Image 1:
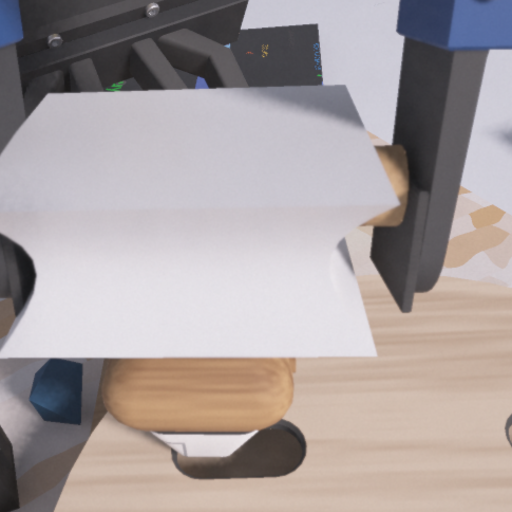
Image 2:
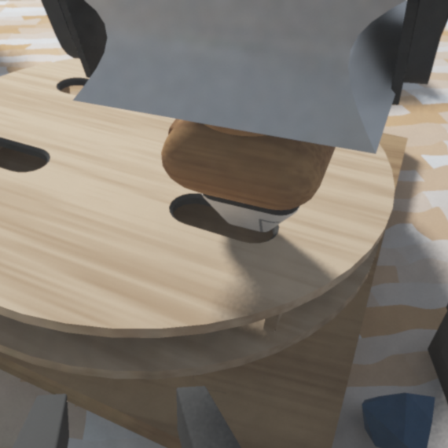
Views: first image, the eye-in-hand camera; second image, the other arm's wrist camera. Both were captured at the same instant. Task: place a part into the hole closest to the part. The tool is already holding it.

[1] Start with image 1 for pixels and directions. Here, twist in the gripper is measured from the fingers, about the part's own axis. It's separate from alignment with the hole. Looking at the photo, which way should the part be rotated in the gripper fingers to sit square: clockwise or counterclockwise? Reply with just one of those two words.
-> counterclockwise

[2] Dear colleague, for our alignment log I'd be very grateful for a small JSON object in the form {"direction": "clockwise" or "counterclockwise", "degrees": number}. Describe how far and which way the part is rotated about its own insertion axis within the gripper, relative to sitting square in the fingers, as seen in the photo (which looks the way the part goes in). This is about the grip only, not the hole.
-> {"direction": "clockwise", "degrees": 3}

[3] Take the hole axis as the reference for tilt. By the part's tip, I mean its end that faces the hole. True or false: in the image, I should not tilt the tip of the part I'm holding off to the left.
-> True

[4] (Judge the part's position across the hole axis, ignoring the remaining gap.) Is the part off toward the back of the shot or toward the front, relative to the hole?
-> Toward the back

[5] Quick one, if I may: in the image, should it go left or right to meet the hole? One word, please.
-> right

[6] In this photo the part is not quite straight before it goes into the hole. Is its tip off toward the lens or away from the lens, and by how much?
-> Toward the lens, 9°

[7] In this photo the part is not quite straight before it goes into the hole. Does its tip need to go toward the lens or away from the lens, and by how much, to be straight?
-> Away from the lens, 9°

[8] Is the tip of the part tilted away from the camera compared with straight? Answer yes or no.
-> no
